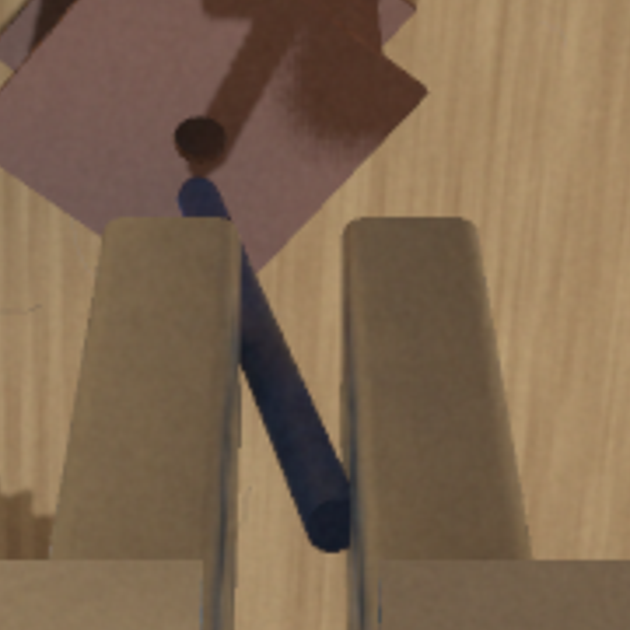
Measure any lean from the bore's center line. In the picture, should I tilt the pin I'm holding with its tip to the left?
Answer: No

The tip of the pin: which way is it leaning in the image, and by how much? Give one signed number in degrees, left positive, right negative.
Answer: 10.7°

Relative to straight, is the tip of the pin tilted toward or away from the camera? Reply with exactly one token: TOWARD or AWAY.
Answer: AWAY

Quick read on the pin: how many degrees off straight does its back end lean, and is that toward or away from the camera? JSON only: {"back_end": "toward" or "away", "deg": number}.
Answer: {"back_end": "toward", "deg": 9.1}

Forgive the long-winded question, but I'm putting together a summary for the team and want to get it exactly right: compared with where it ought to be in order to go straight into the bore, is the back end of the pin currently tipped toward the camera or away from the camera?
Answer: Toward

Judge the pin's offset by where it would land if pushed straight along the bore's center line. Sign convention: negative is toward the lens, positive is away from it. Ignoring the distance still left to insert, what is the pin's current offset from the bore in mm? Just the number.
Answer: 4.2

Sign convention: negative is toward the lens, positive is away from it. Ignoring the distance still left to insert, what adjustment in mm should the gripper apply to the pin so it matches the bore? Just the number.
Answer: -4.2
